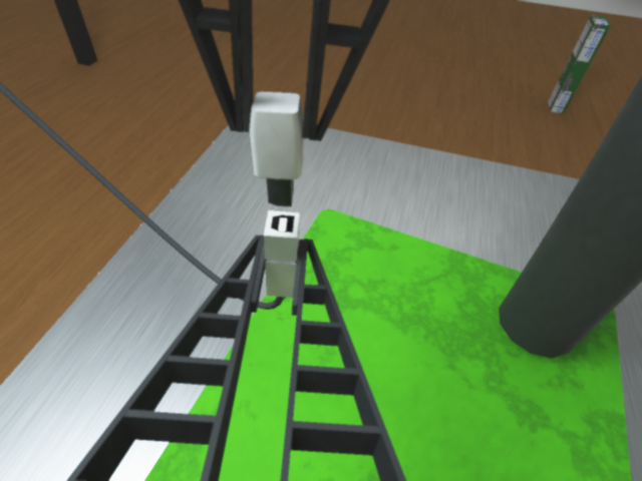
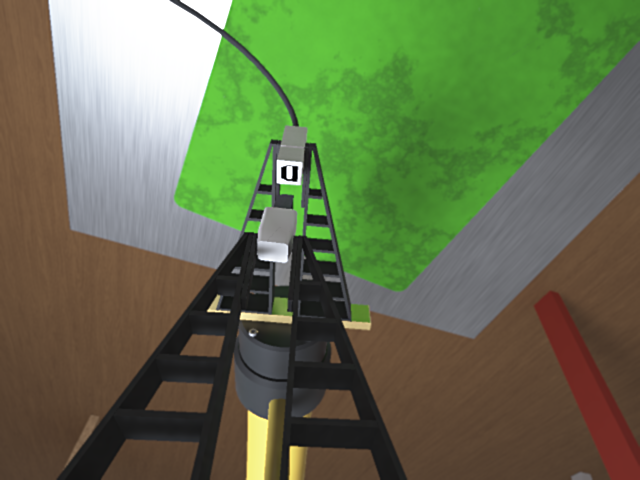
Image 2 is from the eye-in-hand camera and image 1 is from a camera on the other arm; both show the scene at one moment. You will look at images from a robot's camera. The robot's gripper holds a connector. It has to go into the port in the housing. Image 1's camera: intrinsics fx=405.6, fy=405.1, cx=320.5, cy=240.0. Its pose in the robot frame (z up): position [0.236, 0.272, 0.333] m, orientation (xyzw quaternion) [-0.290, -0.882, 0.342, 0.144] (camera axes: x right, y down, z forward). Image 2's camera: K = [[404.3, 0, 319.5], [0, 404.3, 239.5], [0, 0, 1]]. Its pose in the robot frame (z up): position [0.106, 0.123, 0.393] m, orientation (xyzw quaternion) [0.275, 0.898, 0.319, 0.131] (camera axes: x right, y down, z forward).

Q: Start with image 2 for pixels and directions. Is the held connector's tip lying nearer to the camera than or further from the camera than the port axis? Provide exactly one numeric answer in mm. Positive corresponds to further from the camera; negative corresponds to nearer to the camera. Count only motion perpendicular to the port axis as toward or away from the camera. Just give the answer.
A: +4.6
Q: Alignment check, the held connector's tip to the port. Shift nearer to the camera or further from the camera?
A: nearer
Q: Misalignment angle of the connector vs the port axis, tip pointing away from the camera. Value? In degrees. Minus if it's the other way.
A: -1
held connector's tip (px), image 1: x=281, y=198
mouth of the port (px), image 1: x=282, y=223
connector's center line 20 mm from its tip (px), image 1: x=278, y=143
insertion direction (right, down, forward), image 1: [-0.07, 0.68, 0.73]
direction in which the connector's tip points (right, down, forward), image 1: [-0.04, 0.67, 0.74]
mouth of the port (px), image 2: x=289, y=173
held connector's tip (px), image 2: x=285, y=201
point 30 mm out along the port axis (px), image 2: x=281, y=213
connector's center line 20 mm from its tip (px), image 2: x=277, y=230
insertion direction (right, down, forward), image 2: [0.04, -0.65, 0.76]
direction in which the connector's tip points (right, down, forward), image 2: [0.08, -0.66, 0.75]
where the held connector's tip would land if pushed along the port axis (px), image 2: x=288, y=181
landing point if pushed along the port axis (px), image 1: x=280, y=232
